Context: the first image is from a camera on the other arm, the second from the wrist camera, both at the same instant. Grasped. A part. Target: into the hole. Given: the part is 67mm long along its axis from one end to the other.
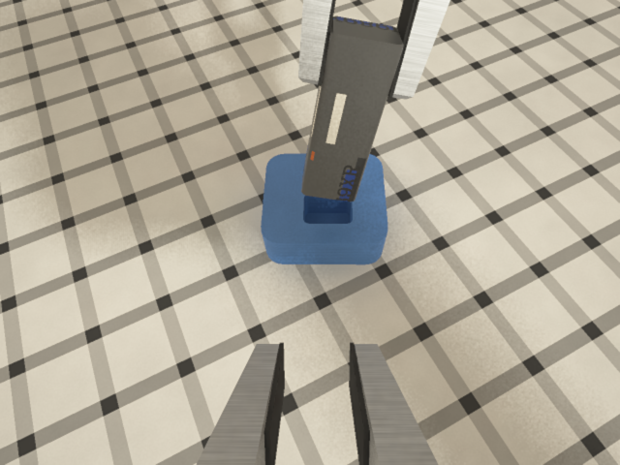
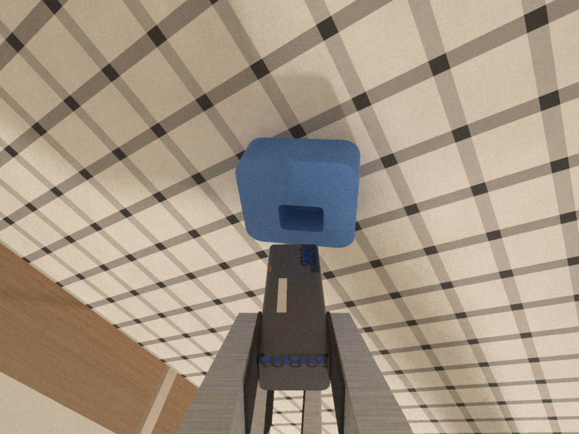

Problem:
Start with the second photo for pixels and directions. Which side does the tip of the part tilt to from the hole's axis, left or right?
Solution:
left

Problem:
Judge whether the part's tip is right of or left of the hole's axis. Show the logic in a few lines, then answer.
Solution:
Tip at (293, 258), hole at (301, 218)
Gap along the axis ≈ 24.5 mm
Pushed straight in, it lands at (301, 225)
Its miss has a component of 1.9 px right
Scale that way ≈ 1.85 px/mm
Offset = 1.9 / 1.85 = 1.0 mm
Answer: right

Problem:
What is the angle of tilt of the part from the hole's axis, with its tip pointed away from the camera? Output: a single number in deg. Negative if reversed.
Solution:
16

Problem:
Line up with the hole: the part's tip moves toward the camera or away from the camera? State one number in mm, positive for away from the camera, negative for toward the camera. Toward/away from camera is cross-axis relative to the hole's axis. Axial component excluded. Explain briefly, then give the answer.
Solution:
The second photo: tip at (293, 258), hole at (301, 218)
The first photo: tip at (328, 186), hole at (327, 208)
Let g be the gap along the axis, d the offset away from the second photo's camera, and s the offset to the right in the second photo
s ≈ 1.0 mm
In the second photo it looks 19.9 mm out along the axis: 0.66 g + 0.75 d = 19.9
In the first photo it looks 9.4 mm out along the axis: 0.55 g - 0.82 d - 0.16 s = 9.4
Solving: g = 24.6 mm, d = 4.9 mm
Answer: -4.9
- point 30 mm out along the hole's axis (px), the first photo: (328, 169)
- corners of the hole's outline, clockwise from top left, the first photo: (303, 193), (351, 193), (353, 223), (303, 223)
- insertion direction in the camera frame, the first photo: [0.03, 0.51, 0.86]
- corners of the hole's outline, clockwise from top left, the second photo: (277, 204), (323, 207), (323, 232), (280, 229)
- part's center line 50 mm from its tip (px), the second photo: (294, 334)
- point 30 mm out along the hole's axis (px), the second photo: (291, 259)
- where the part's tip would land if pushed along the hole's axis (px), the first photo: (327, 216)

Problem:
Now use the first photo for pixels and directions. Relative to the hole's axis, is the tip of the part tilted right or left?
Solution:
left
